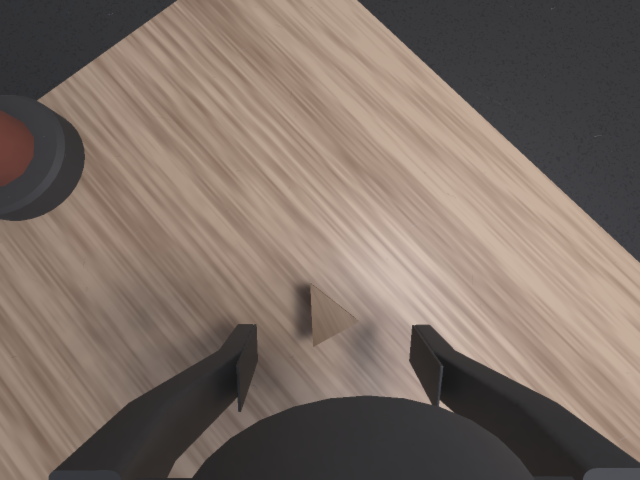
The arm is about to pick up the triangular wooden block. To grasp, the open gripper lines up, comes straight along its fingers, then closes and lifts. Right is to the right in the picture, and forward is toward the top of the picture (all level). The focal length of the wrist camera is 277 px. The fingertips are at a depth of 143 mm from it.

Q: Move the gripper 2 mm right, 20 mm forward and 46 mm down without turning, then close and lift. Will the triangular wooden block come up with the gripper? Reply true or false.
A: true

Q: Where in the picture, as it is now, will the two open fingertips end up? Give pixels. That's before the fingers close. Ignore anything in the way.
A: (275, 297) and (389, 298)

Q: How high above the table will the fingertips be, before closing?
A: 8 mm
